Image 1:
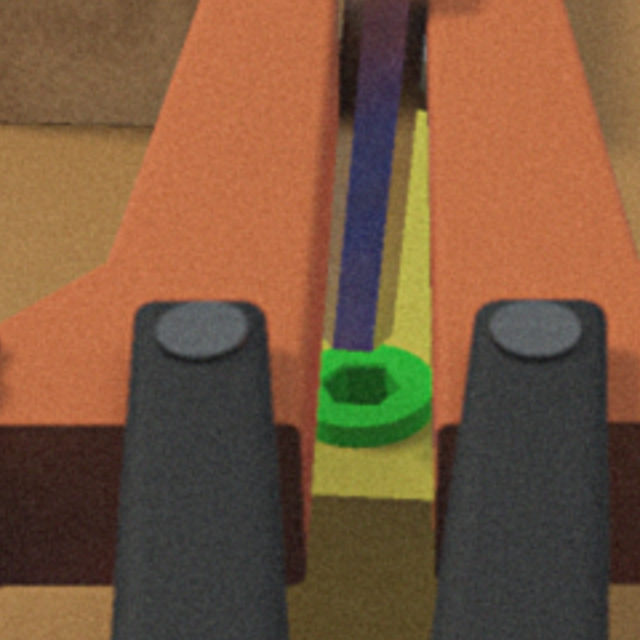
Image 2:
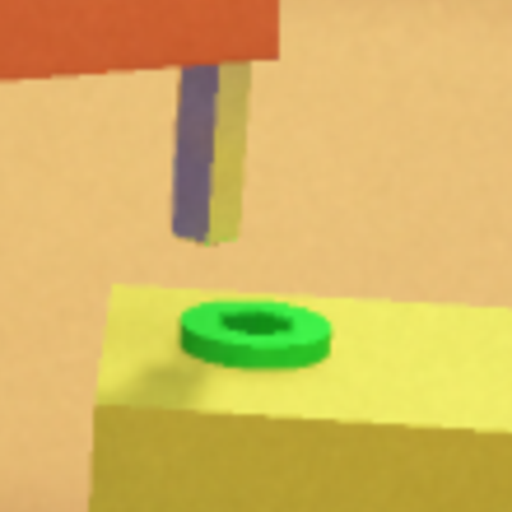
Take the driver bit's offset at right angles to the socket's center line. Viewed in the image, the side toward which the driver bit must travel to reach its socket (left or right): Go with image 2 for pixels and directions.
Right
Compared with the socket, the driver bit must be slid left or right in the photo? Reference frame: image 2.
Right
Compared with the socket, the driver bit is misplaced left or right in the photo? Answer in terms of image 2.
Left
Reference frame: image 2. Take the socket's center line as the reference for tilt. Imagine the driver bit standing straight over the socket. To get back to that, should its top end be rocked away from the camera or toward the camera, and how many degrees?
Away from the camera, 7 degrees.
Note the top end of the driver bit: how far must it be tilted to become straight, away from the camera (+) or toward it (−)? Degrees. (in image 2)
7°
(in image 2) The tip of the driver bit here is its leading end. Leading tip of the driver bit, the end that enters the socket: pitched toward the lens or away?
Away
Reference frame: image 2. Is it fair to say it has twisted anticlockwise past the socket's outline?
Yes
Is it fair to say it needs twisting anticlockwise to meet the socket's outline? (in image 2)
No
